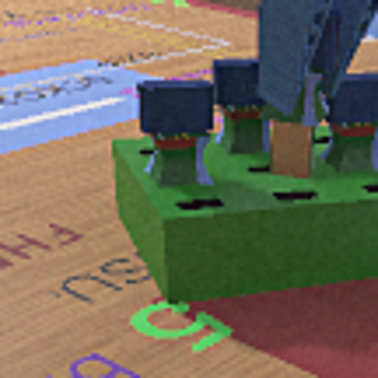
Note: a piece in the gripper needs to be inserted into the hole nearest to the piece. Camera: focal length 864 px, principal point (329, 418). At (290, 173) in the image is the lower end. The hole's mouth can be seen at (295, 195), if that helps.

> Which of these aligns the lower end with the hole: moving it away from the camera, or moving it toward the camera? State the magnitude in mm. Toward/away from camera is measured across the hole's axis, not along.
Hard to tell from this view: somewhere between 11.0 mm toward and 3.0 mm away. I'd look again from closer, or from another side.
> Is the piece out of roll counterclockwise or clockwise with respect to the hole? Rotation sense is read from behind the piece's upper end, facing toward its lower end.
Clockwise
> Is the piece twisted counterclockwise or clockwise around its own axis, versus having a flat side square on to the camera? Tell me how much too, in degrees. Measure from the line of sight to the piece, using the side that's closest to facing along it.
Hard to tell from this view: probably between 34.0° clockwise and 6.0° counterclockwise. I'd look again from closer, or from another side.
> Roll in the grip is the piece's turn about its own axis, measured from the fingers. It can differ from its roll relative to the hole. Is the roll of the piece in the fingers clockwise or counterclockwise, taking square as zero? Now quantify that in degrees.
Unclear from this view: somewhere between 8.0° clockwise and 32.0° counterclockwise. I'd look again from closer, or from another side.
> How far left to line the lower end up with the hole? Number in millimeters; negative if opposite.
-2.0
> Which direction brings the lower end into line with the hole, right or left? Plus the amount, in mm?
Right, 2.0 mm
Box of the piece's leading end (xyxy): [269, 166, 311, 179]
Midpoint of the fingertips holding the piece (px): (296, 96)
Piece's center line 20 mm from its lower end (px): (294, 111)
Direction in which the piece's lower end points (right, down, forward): [-0.08, 0.79, 0.61]
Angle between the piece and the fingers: 14.1°
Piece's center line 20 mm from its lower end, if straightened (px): (292, 110)
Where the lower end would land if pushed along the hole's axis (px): (289, 196)
